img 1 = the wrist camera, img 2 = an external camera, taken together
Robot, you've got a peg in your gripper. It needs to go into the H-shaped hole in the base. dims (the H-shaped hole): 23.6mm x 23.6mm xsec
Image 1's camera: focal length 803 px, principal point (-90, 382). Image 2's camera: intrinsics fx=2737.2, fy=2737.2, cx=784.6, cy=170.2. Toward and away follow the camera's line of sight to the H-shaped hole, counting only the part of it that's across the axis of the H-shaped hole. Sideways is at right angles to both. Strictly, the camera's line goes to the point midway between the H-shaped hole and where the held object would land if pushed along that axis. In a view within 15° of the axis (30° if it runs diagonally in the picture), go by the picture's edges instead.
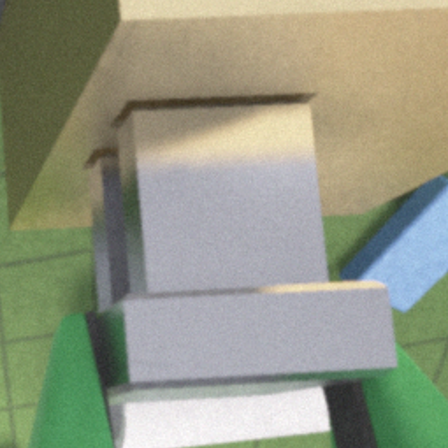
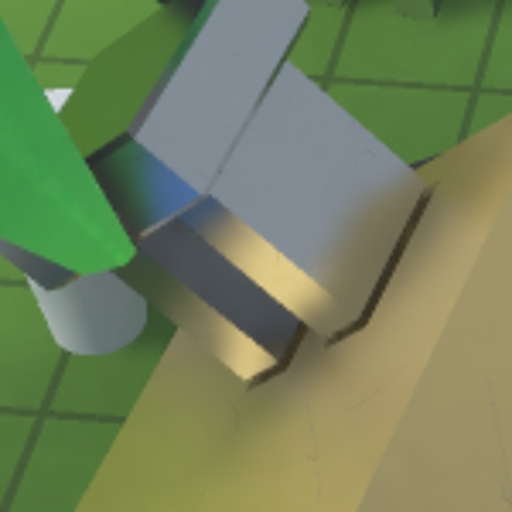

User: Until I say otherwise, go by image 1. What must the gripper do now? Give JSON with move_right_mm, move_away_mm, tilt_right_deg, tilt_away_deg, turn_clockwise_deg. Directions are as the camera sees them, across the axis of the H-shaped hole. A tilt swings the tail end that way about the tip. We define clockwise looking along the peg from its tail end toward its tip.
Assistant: {"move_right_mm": 0.0, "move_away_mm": -0.1, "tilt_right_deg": 0, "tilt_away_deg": 0, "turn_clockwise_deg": 0}
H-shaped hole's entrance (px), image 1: (187, 135)
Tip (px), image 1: (187, 136)
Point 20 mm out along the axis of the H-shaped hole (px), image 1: (199, 271)
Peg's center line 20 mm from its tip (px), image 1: (200, 272)
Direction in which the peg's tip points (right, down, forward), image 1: [-0.06, -0.99, 0.09]
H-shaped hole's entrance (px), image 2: (342, 286)
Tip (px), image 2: (340, 285)
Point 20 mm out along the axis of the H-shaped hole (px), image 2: (220, 183)
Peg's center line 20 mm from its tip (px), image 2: (219, 182)
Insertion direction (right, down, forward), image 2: [0.67, 0.63, 0.38]
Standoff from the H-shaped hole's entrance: 0.2 mm
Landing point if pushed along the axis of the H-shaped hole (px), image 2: (342, 286)
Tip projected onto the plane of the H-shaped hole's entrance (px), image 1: (187, 135)
